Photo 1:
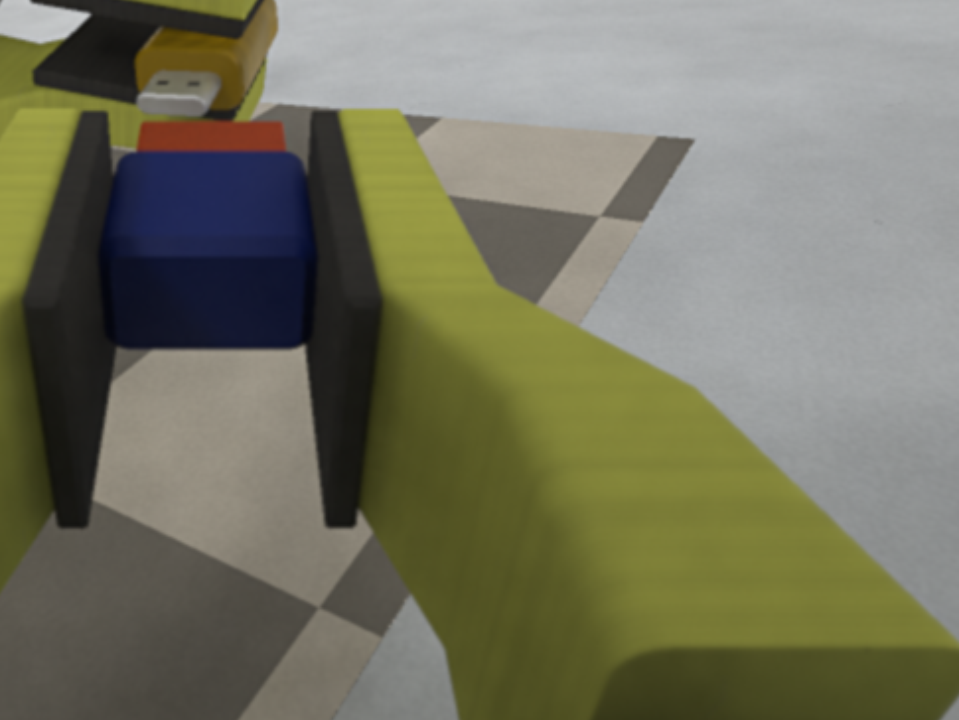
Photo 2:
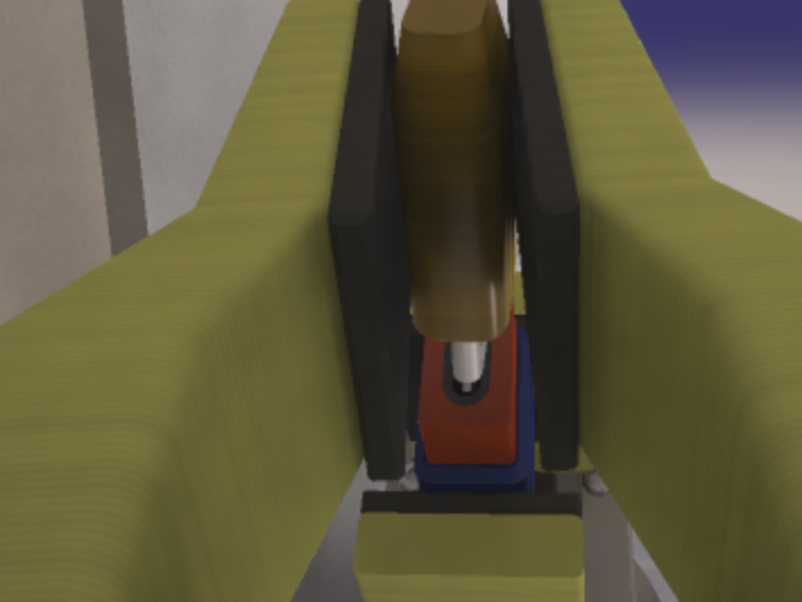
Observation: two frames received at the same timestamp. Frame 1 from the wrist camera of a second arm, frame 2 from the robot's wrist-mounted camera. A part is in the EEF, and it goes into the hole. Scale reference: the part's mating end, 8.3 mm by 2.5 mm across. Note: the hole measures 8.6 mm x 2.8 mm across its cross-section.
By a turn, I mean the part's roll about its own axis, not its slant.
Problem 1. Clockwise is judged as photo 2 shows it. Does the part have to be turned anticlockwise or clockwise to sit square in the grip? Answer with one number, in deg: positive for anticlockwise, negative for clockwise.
9
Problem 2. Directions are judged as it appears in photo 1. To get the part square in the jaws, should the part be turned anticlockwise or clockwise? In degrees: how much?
9 degrees clockwise
